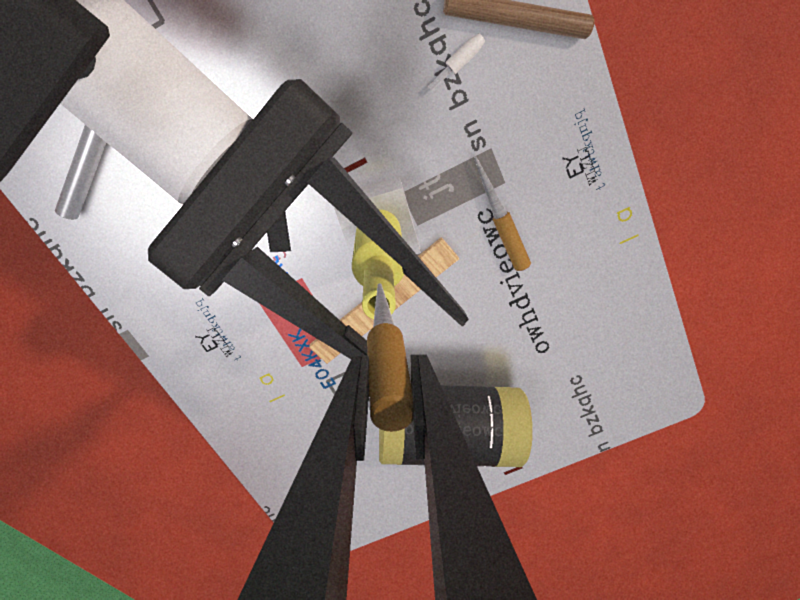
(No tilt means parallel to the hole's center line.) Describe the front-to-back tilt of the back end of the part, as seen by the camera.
Leaning away from the camera
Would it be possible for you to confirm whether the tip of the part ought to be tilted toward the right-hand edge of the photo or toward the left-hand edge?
It ought to be tilted toward the right-hand edge.
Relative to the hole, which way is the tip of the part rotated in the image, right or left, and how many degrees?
Left, 2 degrees
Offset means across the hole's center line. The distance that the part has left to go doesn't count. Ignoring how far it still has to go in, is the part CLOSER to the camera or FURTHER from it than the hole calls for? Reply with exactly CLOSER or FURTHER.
CLOSER
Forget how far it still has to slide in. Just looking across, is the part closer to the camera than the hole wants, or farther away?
closer
